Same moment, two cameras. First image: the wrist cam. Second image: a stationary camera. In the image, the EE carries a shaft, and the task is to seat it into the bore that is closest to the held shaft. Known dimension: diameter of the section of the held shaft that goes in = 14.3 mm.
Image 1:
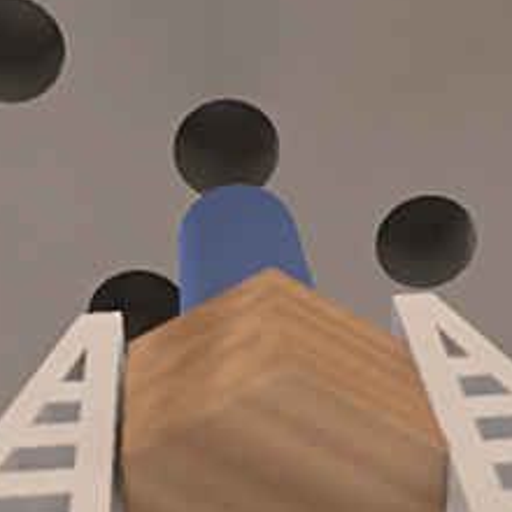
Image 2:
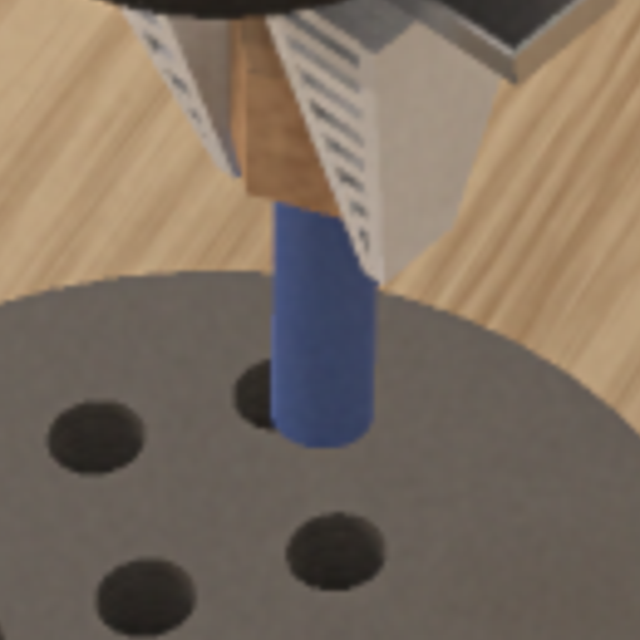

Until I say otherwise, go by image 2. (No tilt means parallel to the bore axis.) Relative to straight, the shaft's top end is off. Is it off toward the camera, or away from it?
away
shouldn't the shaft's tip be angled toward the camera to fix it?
no
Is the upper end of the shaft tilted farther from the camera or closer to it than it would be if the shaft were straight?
farther
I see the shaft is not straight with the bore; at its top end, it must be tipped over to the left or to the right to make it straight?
It must be tipped to the left.
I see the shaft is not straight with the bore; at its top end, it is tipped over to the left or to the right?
It is tipped to the right.
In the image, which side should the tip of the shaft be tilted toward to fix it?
Right
